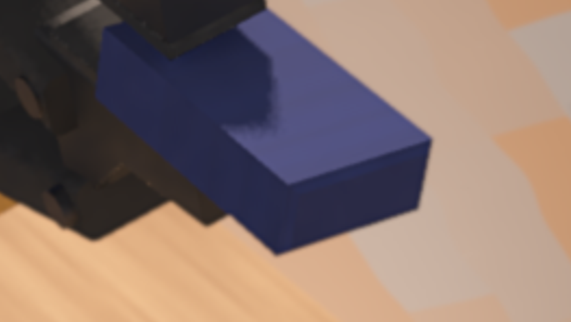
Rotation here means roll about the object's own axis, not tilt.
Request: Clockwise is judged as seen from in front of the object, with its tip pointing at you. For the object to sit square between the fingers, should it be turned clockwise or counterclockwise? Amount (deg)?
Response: 16.1° counterclockwise
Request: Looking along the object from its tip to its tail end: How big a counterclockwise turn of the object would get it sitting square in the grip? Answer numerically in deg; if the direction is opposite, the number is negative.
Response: 16.1
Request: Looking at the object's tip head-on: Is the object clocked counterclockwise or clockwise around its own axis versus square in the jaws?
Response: clockwise
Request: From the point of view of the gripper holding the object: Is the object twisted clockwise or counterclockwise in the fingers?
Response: counterclockwise
